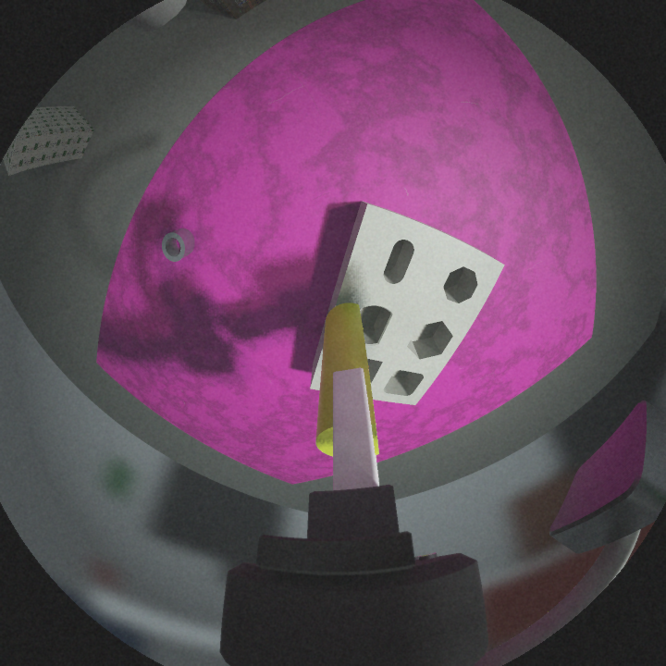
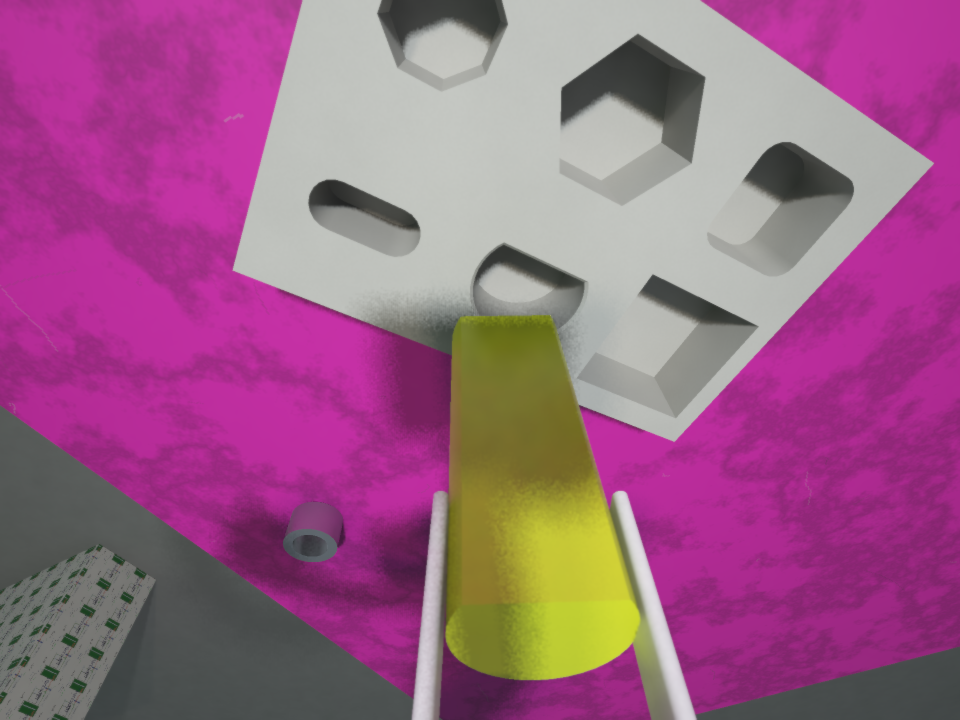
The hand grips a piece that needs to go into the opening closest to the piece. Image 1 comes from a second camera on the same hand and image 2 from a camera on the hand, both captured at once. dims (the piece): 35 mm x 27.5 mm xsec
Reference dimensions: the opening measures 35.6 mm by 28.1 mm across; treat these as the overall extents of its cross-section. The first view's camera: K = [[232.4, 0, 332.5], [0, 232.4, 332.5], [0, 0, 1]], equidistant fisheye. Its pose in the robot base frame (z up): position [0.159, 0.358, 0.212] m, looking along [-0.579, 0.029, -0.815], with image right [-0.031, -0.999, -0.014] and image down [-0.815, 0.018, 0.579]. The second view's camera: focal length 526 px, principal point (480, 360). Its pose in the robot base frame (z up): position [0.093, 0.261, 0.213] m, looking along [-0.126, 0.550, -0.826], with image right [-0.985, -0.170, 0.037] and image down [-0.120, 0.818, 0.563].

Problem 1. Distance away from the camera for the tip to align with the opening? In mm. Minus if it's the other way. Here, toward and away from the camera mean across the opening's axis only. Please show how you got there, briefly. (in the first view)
The first view: tip at (348, 323), opening at (372, 326)
The second view: tip at (504, 341), opening at (529, 292)
Let g be the gap along the axis, d the offset away from the first view's camera, and s the offset to the right in the first view
s ≈ -17.4 mm
In the first view it looks -6.3 mm out along the axis: 0.57 g + 0.82 d + 0.07 s = -6.3
In the second view it looks -11.7 mm across the axis (right is positive): 0.96 d + 0.28 s = -11.7
Solving: g = 1.3 mm, d = -7.1 mm
So: 7.1
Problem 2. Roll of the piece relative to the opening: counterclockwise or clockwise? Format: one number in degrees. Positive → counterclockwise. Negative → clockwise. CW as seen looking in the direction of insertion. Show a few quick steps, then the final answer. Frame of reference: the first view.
Across its tip, its midline runs from (330, 326) to (366, 320)
Matched to the opening, that would run from (330, 319) to (365, 327)
So it's rolled about 26° counterclockwise
So: 26
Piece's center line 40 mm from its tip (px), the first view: (350, 358)
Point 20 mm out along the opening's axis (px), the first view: (375, 342)
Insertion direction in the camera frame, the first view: [0.01, -0.58, 0.82]
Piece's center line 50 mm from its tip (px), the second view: (518, 447)
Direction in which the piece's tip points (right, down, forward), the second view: [-0.03, -0.57, 0.82]
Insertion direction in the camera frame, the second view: [-0.04, -0.56, 0.83]
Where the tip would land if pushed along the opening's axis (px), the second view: (504, 339)
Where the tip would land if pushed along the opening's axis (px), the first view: (348, 322)
